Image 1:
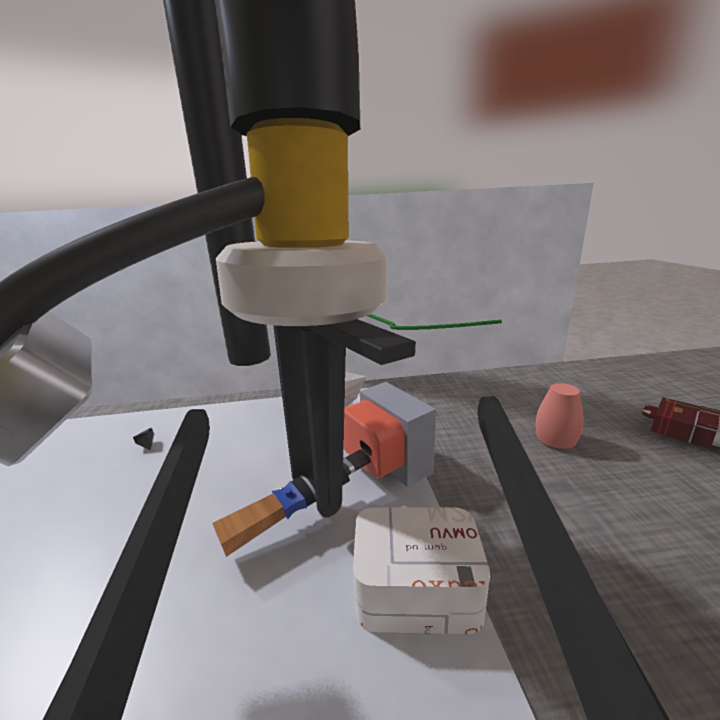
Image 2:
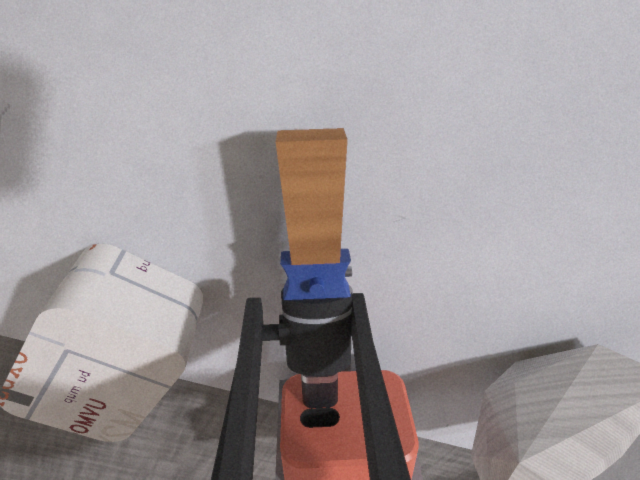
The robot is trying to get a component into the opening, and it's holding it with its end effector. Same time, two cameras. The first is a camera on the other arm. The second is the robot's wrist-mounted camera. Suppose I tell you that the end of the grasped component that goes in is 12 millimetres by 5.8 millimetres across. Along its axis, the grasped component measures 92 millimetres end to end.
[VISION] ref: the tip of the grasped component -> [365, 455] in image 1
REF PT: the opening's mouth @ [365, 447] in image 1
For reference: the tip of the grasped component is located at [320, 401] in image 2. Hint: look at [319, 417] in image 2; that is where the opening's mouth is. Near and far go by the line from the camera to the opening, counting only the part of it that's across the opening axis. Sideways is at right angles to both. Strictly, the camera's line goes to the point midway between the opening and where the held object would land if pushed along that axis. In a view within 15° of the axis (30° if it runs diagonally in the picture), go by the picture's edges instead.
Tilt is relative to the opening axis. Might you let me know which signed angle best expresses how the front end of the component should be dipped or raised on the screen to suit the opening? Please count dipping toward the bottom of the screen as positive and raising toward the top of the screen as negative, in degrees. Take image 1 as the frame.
+4°

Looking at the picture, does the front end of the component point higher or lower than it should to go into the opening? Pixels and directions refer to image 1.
higher

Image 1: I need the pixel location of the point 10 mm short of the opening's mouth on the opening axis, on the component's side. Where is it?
[352, 454]

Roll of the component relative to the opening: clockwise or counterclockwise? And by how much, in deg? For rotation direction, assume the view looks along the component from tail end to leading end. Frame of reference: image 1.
0°

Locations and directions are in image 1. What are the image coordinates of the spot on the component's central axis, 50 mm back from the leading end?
[292, 497]

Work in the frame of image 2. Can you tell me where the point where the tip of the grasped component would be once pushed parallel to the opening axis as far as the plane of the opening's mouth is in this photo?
[320, 401]

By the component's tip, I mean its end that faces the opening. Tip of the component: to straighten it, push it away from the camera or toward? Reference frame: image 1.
Away

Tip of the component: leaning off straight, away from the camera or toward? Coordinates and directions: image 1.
Toward

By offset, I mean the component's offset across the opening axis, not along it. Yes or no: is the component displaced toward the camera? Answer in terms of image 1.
No

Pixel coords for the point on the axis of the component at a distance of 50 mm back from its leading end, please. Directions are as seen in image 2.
[316, 280]

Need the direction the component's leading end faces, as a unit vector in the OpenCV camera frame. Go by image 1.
[0.82, -0.33, 0.47]

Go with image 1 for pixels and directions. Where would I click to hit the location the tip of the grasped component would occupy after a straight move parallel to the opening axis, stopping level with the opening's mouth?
[365, 455]
